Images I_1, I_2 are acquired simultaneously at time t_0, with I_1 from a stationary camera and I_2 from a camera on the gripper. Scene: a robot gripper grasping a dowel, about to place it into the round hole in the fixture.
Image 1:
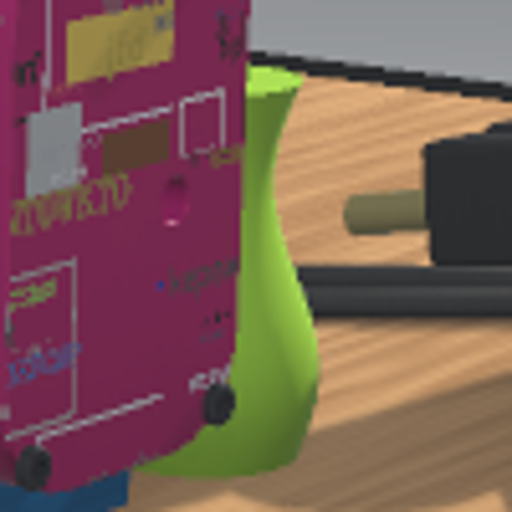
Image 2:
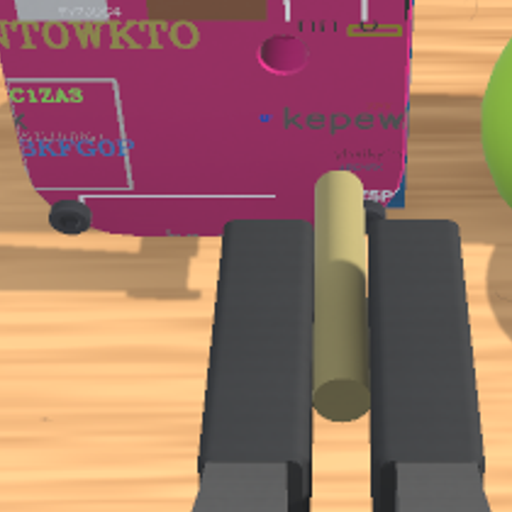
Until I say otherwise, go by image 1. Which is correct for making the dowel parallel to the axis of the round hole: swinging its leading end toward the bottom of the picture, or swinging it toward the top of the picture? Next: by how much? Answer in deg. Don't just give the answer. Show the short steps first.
Leading end at (355, 215)
10 mm back along its center line: (419, 210)
If it were straight, that would be at (419, 225)
The difference has a component of 15.2 px toward the top of the picture
At about 7.67 px/mm, that's 15.2 / 7.67 = 2.0 mm
Its rear end leans asin(2.0 / 10) = 12° that way, so its leading end points toward the bottom of the picture
Answer: Up, 12°
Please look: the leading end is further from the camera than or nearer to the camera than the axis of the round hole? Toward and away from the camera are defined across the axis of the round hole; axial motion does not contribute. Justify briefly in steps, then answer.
Image 1: leading end at (355, 215), round hole at (175, 199)
Image 2: leading end at (338, 190), round hole at (283, 55)
Let g be the gap along the axis, d the offset away from image 1's camera, and s the offset downward in image 1
s ≈ -1.7 mm
In image 1 it looks 24.0 mm out along the axis: 0.83 g + 0.56 d = 24.0
In image 2 it looks 7.2 mm across the axis (right is positive): 0.98 d - 0.19 s = 7.2
Solving: g = 24.2 mm, d = 7.0 mm
Answer: Further
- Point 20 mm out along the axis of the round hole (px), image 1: (299, 219)
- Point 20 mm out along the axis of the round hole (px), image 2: (278, 164)
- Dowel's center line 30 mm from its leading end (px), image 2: (341, 363)
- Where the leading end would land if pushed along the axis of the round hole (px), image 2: (339, 55)
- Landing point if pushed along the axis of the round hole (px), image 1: (206, 191)
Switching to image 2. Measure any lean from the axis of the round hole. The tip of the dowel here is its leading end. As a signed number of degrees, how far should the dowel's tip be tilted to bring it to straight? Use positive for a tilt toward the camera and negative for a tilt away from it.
+12°
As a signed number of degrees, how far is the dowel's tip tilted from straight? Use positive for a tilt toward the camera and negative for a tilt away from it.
-12°
